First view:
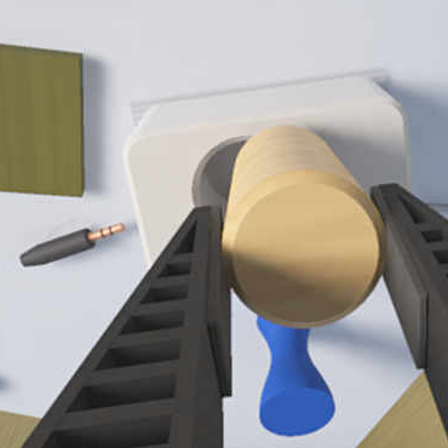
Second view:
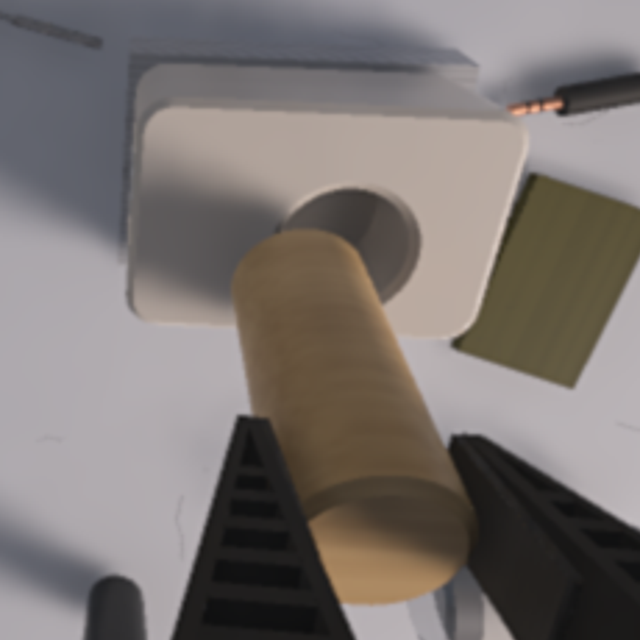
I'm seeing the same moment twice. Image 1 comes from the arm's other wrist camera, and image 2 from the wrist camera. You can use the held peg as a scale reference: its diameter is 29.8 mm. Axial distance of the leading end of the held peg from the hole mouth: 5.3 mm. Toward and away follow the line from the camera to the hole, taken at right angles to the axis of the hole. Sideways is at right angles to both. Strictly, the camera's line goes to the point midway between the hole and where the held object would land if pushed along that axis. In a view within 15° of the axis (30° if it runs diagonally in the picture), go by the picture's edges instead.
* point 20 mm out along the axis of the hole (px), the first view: [251, 215]
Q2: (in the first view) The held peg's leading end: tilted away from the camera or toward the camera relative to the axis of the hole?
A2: away
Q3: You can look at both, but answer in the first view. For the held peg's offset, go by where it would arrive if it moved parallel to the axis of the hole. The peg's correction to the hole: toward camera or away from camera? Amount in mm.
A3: Away from camera, 6 mm.
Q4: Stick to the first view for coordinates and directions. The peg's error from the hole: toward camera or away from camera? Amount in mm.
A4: Toward camera, 6 mm.
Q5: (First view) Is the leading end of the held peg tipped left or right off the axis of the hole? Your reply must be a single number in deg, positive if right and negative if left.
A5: 0
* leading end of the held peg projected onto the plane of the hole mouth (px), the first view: [284, 169]
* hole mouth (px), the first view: [250, 191]
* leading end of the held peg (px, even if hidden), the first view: [285, 174]
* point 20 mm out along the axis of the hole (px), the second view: [366, 292]
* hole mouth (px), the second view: [343, 253]
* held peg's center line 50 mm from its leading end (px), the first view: [296, 218]
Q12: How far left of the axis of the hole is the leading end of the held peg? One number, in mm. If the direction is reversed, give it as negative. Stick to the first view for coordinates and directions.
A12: -11
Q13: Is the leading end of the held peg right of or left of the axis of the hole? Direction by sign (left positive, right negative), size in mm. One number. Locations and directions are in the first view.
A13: -11
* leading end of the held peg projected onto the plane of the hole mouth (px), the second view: [291, 271]
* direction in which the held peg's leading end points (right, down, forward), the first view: [-0.09, -0.22, 0.97]
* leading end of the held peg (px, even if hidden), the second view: [295, 281]
